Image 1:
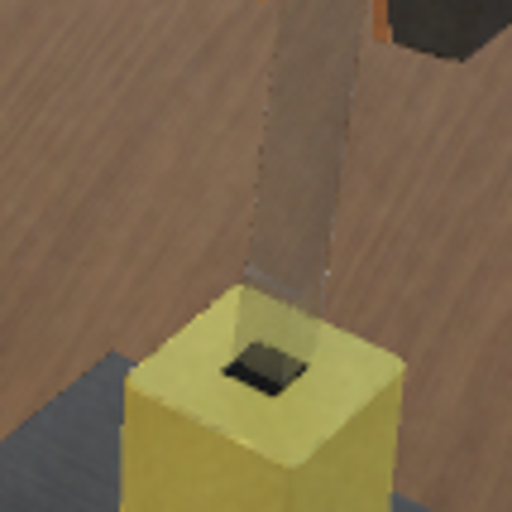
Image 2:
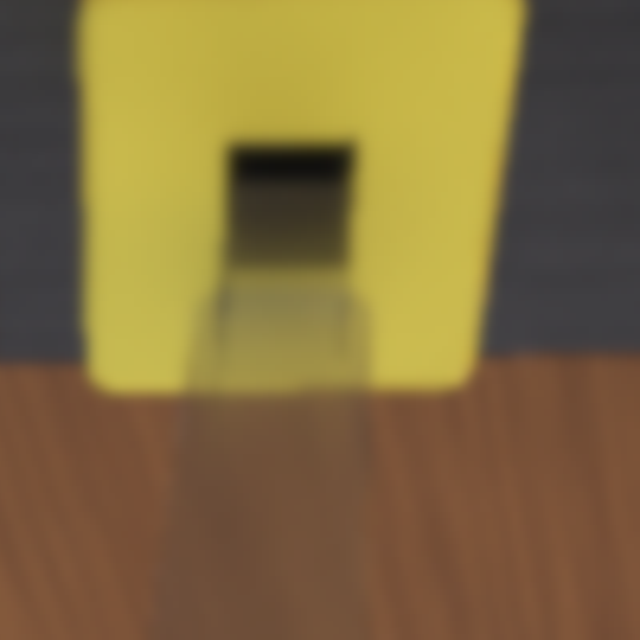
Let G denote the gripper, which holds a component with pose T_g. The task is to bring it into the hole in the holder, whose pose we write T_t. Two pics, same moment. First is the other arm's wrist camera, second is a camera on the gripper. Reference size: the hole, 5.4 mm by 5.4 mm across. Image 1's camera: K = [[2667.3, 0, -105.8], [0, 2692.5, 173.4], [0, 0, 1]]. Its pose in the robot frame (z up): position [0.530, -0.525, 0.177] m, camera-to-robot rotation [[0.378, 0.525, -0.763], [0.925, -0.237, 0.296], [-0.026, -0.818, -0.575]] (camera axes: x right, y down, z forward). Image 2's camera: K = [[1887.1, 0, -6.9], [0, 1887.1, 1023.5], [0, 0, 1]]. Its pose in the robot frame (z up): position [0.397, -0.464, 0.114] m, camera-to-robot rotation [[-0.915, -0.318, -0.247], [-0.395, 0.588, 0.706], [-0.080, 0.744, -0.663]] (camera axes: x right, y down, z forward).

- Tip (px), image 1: (273,358)
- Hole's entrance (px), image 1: (265,368)
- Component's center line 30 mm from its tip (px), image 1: (313,69)
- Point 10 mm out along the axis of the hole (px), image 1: (271,275)
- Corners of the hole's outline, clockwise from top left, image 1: (220,371), (257,340), (309,365), (273,397)
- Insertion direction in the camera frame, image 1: [0.03, 0.82, 0.57]
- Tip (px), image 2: (289,239)
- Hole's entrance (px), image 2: (288,206)
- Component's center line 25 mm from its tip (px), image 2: (263,568)
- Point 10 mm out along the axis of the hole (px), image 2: (294,319)
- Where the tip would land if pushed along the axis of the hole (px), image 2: (288,236)
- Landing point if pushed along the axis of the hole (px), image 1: (273,360)
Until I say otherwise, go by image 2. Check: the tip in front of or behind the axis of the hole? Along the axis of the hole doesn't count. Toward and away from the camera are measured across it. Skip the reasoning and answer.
Behind
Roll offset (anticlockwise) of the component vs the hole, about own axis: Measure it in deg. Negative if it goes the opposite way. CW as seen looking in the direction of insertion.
0
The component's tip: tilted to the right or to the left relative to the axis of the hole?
Right
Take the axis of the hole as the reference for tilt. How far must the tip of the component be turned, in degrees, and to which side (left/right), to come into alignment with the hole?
3 degrees, left
